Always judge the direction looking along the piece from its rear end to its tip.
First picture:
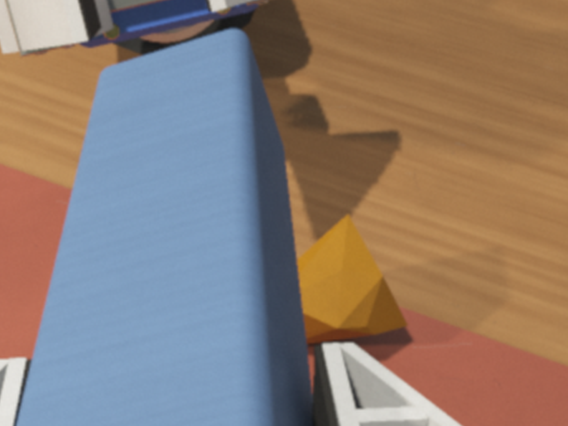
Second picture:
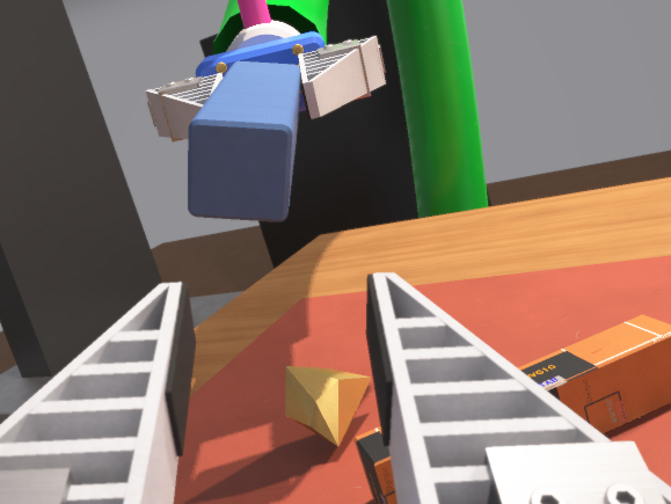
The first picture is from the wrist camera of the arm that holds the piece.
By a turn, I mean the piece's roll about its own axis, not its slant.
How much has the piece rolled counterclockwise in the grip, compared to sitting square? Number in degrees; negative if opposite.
16.3
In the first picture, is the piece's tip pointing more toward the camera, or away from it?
Away
